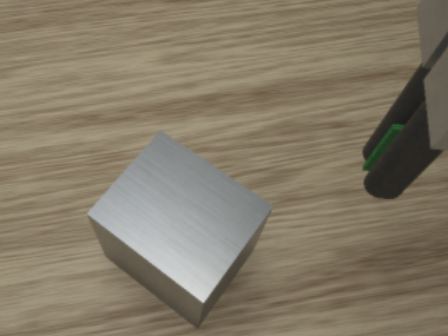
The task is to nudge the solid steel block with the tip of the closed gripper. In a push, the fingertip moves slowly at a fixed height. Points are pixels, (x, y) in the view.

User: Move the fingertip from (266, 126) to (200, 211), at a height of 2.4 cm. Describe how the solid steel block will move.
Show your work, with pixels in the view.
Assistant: In the view, it goes mostly down.
The center of mass is at (179, 234).
The push's line passes through the center of mass.
Pushing down, through the center of mass, slides it with almost no turn.
Answer: It slides along with almost no turn.
